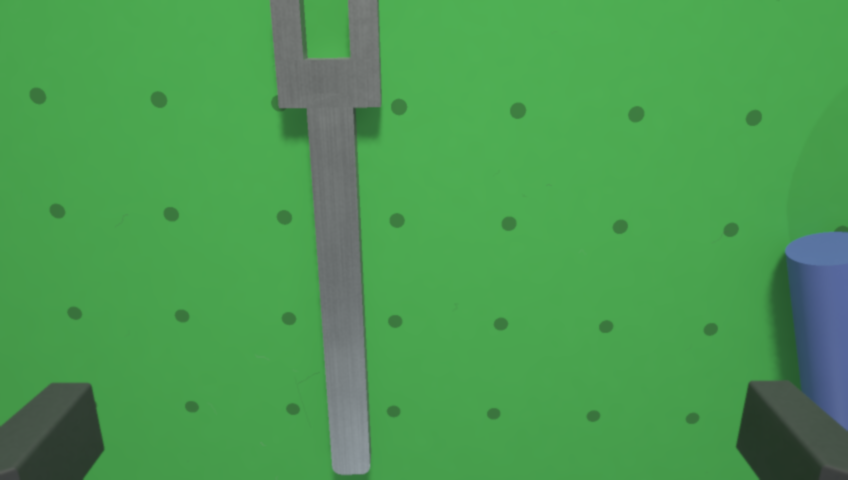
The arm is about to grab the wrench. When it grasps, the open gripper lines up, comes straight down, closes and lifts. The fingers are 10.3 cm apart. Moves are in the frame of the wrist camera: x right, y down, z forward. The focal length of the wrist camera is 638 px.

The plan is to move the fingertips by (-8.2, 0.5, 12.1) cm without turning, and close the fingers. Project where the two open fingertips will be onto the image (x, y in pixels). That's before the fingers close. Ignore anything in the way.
(41, 336) and (336, 335)

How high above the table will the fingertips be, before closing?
0.3 cm

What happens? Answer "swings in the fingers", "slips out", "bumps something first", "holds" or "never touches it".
bumps something first
